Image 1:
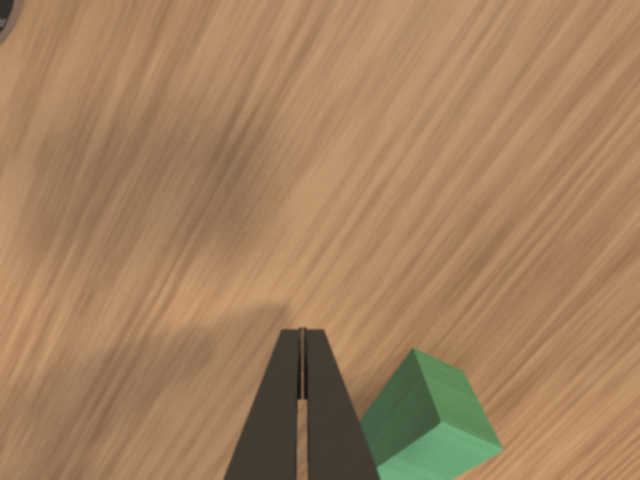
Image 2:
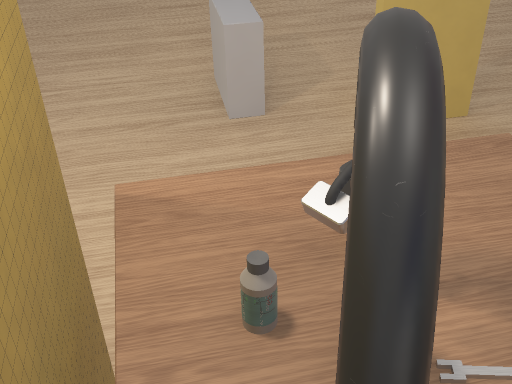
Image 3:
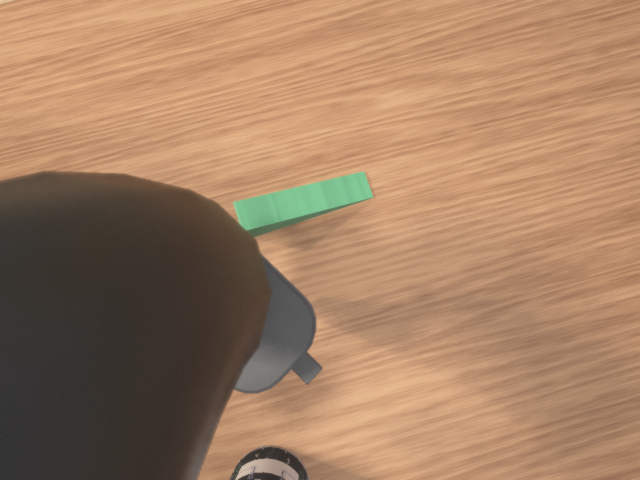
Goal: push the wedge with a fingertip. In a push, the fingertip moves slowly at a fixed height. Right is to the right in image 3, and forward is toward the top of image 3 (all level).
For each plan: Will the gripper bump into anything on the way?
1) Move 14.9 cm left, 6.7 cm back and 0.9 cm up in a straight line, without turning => Yes
